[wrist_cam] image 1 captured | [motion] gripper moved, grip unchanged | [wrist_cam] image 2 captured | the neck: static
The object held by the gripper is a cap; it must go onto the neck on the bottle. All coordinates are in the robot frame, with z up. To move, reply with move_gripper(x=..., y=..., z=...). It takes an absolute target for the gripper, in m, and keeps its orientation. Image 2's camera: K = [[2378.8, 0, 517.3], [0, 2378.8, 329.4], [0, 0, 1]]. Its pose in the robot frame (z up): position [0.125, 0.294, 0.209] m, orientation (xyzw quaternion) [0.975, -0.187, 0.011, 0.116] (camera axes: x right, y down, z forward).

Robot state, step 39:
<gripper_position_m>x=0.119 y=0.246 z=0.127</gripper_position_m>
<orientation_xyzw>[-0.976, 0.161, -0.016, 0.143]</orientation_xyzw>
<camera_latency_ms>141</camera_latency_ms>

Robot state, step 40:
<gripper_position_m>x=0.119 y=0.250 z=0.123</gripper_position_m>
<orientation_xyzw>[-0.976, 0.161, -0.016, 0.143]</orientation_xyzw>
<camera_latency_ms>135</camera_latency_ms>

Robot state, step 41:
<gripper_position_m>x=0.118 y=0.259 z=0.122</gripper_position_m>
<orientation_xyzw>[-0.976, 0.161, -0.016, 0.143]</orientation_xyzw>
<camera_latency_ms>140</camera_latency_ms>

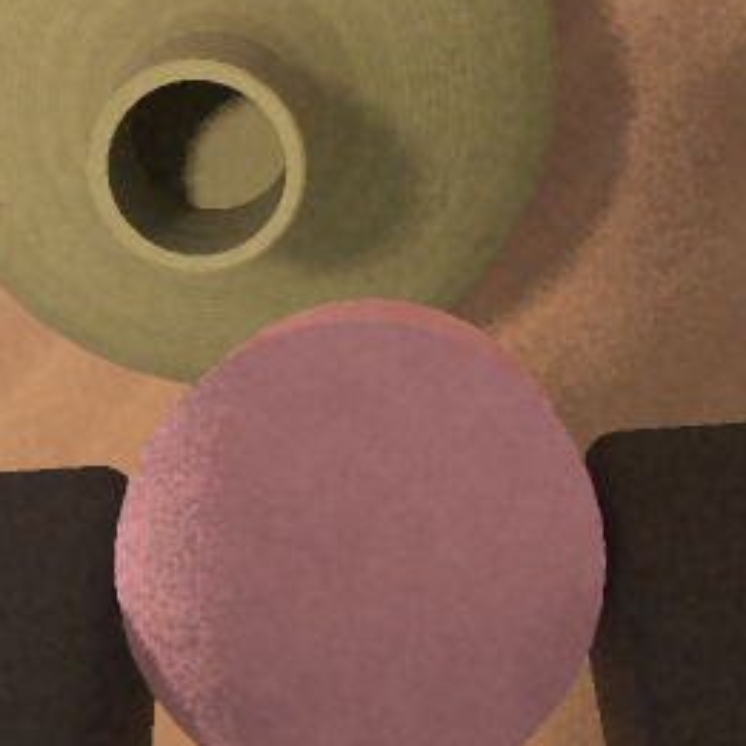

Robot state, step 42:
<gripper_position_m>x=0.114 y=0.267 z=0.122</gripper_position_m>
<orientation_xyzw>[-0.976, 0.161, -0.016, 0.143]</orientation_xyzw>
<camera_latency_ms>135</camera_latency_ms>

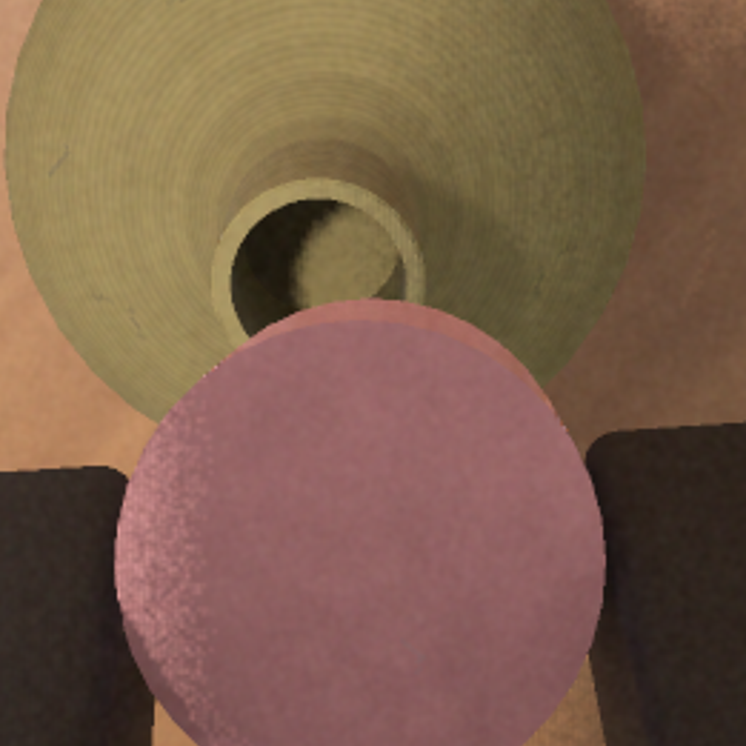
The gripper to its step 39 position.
move_gripper(x=0.119, y=0.246, z=0.127)

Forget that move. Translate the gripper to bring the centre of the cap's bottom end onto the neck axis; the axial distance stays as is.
move_gripper(x=0.112, y=0.270, z=0.122)

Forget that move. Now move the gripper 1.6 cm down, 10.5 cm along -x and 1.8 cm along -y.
move_gripper(x=0.009, y=0.249, z=0.106)
